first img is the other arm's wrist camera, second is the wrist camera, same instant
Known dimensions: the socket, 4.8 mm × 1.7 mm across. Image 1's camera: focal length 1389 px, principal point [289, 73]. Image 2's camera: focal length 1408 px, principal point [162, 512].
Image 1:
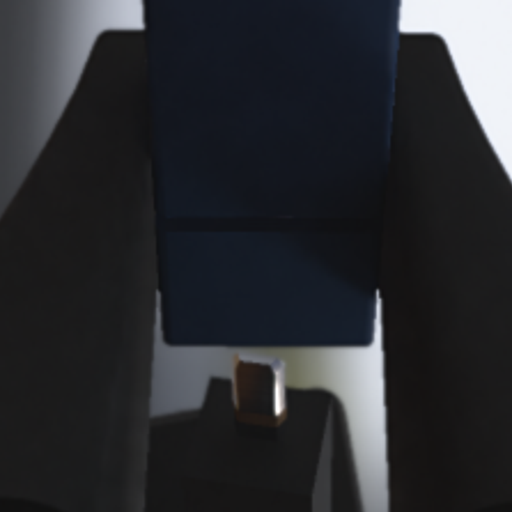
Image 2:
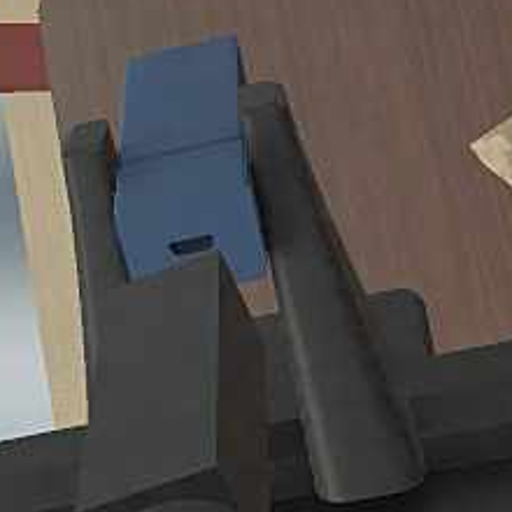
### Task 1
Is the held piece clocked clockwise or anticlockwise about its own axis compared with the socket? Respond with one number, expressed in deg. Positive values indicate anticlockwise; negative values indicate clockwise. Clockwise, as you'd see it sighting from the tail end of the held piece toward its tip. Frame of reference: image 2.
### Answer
10
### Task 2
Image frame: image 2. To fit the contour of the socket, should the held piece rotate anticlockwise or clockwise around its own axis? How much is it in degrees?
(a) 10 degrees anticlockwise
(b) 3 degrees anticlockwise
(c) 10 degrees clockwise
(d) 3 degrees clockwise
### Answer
c
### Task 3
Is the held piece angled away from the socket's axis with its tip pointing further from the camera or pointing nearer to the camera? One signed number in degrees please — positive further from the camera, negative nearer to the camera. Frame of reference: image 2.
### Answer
1
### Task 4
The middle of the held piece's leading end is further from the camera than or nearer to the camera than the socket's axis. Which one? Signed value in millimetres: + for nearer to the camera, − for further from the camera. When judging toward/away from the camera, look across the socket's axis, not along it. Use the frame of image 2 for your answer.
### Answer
5.5
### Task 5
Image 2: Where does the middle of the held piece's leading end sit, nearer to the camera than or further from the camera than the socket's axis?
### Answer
Nearer
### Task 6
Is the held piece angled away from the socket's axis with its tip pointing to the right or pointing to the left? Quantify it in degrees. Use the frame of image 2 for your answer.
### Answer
2 degrees right
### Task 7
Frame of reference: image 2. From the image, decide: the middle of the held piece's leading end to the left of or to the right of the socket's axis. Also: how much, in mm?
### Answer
0.3 mm left
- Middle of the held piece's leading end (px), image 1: [256, 358]
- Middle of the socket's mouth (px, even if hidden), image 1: [268, 286]
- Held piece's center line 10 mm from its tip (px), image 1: [259, 436]
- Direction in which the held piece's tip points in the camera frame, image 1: [-0.01, -0.77, -0.63]
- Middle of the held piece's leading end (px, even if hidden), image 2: [188, 265]
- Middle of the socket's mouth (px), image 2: [192, 245]
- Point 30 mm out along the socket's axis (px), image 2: [194, 415]
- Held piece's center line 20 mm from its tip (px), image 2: [182, 384]
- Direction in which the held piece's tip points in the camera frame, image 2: [0.04, -0.62, 0.78]
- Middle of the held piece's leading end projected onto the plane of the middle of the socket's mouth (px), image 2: [188, 196]
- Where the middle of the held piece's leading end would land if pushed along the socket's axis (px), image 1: [256, 230]
